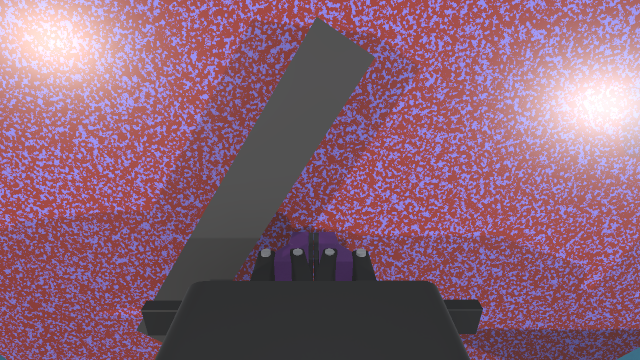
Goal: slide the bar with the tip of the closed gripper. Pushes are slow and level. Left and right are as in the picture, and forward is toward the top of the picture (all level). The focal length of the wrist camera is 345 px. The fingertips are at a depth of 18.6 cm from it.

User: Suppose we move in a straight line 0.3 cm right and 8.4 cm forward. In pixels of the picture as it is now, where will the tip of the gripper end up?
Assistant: (319, 80)

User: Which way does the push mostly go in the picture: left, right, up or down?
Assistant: up

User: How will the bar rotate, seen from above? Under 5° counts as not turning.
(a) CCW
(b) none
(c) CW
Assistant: a

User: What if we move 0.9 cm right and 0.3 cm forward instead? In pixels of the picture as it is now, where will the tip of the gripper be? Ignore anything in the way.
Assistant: (329, 238)

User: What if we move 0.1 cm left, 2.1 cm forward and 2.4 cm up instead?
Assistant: (311, 225)

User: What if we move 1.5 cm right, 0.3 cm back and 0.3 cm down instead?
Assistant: (340, 245)
